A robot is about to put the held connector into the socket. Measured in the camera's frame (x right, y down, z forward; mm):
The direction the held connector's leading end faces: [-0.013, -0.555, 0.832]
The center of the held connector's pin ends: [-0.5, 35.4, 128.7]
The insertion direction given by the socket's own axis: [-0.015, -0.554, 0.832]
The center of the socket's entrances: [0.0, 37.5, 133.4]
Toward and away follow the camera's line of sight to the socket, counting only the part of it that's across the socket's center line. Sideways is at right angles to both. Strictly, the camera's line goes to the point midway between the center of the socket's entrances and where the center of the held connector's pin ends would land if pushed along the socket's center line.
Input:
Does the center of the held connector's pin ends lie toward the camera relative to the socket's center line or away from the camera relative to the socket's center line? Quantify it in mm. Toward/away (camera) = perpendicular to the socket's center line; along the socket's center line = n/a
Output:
4.4 mm toward
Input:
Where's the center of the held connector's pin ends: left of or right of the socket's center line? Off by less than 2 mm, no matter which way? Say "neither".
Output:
neither
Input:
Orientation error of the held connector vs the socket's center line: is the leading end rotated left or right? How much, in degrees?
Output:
0°
